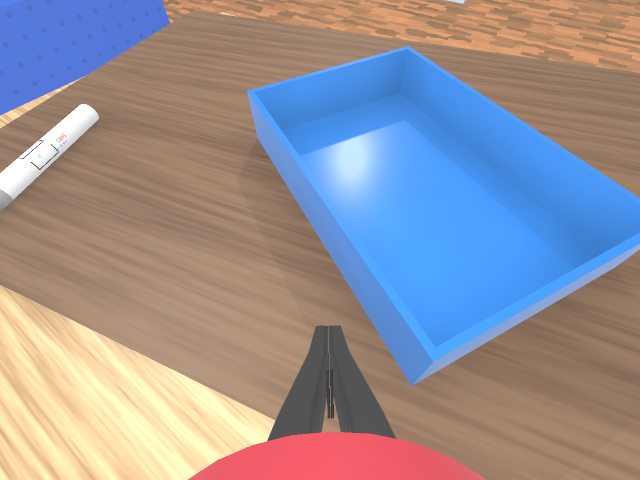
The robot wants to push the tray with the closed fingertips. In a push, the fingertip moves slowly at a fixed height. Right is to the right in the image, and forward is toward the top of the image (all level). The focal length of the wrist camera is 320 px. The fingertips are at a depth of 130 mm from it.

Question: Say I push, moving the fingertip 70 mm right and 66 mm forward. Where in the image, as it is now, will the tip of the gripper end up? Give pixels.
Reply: (461, 217)

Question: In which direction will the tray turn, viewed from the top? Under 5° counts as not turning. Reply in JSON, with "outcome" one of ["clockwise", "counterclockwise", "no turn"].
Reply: {"outcome": "counterclockwise"}

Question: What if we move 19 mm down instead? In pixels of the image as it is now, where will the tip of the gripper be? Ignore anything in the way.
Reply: (329, 359)

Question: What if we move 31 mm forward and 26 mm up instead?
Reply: (326, 246)

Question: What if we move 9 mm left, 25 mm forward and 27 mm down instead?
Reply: (311, 313)

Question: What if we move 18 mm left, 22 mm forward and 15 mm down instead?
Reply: (290, 310)

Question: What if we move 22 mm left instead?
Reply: (275, 346)
